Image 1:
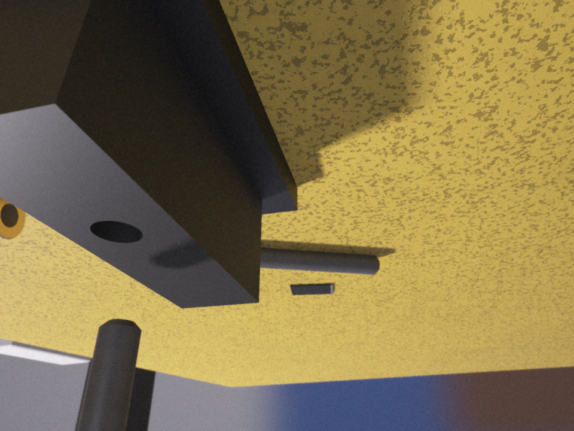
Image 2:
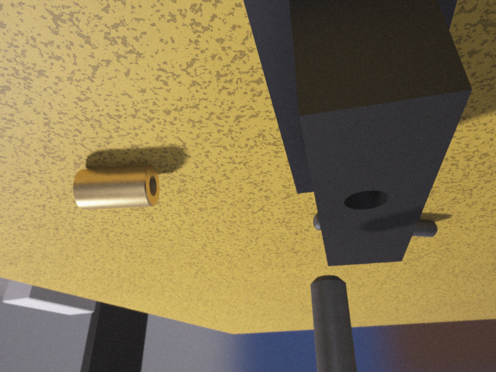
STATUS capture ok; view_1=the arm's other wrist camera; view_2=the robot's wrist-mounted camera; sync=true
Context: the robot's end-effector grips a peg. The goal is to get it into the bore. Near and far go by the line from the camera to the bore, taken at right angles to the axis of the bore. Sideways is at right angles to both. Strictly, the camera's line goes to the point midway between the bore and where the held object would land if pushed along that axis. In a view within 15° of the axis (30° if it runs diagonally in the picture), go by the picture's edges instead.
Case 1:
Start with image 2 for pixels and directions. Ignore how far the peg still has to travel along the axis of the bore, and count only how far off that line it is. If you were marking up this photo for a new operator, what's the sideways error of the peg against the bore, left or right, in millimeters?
Left, 12.0 mm
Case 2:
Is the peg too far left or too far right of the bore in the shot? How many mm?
Left, 12.0 mm
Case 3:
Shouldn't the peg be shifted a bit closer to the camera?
Yes
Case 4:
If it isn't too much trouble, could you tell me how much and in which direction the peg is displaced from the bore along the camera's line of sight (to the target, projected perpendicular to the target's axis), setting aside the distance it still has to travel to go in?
22.7 mm away from the camera
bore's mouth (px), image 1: [116, 232]
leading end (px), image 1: [121, 322]
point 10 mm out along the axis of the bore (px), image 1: [106, 280]
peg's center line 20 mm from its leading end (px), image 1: [104, 414]
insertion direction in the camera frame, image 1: [0.00, -0.88, 0.48]
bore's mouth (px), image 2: [366, 200]
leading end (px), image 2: [327, 278]
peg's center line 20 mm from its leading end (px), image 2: [335, 358]
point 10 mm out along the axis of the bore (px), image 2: [373, 241]
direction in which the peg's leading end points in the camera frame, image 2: [0.00, -0.88, 0.48]
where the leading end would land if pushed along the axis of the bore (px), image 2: [323, 238]
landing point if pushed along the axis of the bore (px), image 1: [130, 276]
